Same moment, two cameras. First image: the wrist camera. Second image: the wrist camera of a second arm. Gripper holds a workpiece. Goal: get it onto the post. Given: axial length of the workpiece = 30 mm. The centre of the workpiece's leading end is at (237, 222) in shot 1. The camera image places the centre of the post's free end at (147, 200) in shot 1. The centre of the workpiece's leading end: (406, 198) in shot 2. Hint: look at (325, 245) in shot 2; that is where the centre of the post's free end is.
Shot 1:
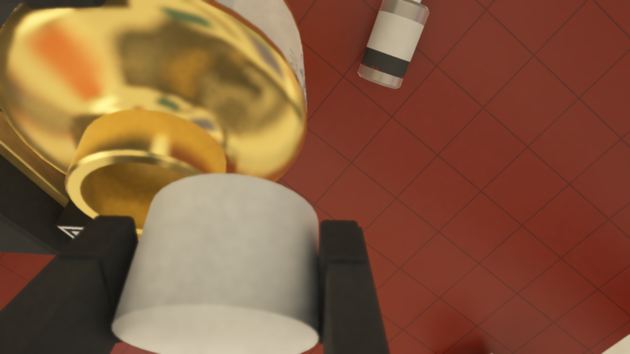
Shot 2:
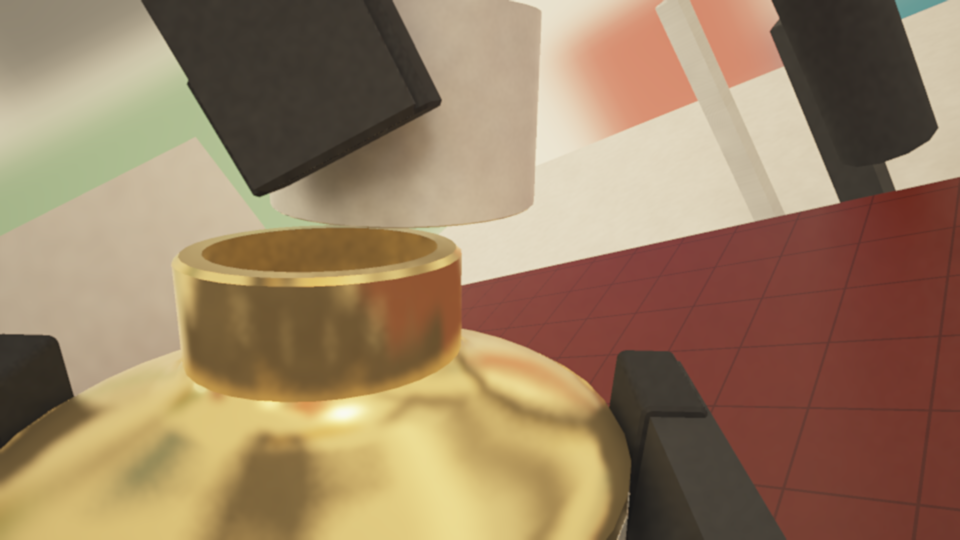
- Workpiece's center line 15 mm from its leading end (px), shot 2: (404, 109)
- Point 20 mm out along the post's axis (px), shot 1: (129, 272)
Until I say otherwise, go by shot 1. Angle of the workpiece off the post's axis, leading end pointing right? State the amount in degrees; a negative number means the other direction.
4
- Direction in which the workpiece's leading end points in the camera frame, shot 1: [-0.01, -0.79, 0.61]
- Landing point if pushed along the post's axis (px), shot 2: (406, 222)
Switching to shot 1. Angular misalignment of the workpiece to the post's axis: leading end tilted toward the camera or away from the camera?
Toward
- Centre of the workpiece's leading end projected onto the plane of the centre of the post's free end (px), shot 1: (238, 209)
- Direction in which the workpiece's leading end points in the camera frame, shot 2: [-0.02, 0.95, 0.30]
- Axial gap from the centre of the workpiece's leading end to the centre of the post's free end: 4 mm
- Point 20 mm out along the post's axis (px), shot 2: (318, 95)
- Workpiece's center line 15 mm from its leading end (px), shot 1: (229, 275)
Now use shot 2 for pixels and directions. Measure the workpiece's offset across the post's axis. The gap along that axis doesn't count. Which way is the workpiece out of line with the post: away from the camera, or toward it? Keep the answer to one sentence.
It is out of line away from the camera.
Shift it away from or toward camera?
Toward
